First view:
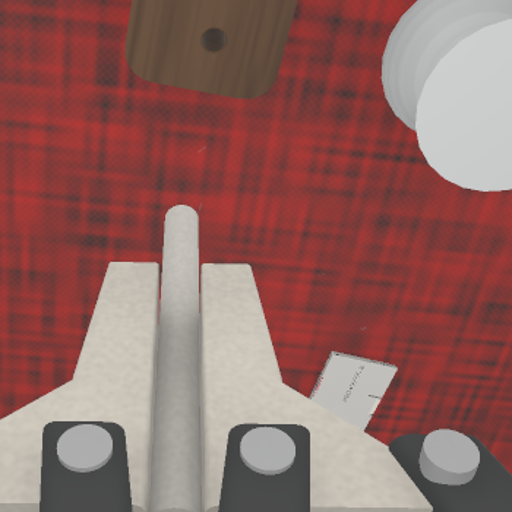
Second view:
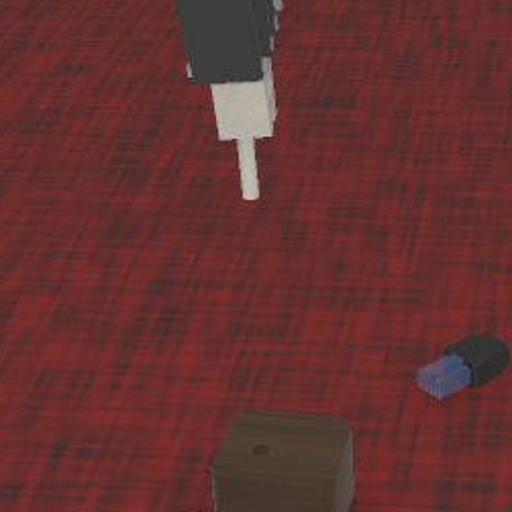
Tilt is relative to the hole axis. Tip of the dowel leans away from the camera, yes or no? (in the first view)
No

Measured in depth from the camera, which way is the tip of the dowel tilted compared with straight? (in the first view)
Toward the camera

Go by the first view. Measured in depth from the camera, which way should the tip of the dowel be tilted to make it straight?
Away from the camera

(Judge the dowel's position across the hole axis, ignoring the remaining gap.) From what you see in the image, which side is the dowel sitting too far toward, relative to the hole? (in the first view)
The left

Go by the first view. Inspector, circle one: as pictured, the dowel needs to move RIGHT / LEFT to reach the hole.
Right

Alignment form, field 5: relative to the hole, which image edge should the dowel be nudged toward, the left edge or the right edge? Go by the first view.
Right edge

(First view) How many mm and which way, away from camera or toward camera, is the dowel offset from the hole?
1.5 mm toward the camera.

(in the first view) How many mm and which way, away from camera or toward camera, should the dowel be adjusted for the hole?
1.5 mm away from the camera.
